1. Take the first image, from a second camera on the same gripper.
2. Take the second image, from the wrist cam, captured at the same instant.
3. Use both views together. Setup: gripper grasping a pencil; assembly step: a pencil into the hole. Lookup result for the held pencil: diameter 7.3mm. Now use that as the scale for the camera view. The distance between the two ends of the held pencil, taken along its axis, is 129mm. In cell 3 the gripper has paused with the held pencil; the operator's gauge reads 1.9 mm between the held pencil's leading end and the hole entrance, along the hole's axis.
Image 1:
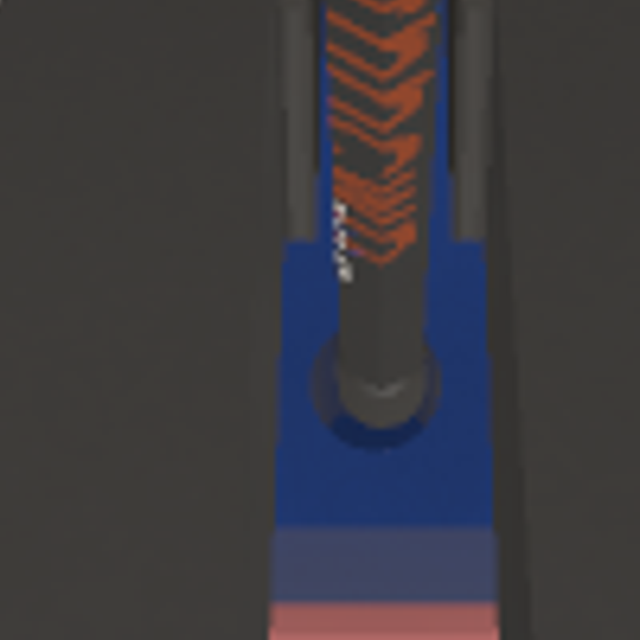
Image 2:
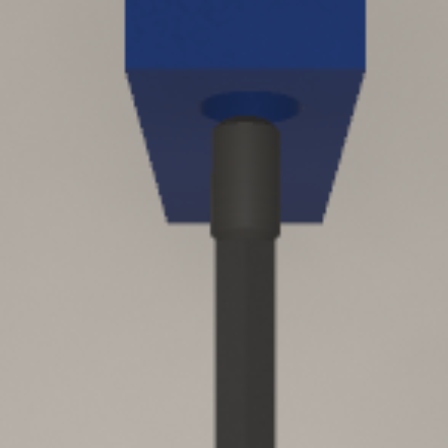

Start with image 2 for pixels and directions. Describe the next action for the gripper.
It's lined up and straight, so push it straight in.
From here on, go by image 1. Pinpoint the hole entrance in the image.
(375, 382)
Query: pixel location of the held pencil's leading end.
(381, 386)
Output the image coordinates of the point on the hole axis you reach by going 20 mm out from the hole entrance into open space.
(375, 317)
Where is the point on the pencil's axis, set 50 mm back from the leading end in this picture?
(382, 196)
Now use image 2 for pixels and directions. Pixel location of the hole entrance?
(250, 108)
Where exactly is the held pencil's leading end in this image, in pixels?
(245, 123)
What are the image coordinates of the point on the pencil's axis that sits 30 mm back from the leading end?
(245, 406)
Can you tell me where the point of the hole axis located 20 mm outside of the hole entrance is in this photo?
(250, 295)
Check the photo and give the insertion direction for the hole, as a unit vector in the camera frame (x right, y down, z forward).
[0.00, -1.00, 0.01]
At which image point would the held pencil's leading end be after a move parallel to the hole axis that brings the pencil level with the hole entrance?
(245, 106)
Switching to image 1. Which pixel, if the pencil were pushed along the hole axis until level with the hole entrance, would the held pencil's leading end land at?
(381, 391)
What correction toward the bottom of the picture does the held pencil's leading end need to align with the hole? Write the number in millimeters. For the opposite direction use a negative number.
-0.8
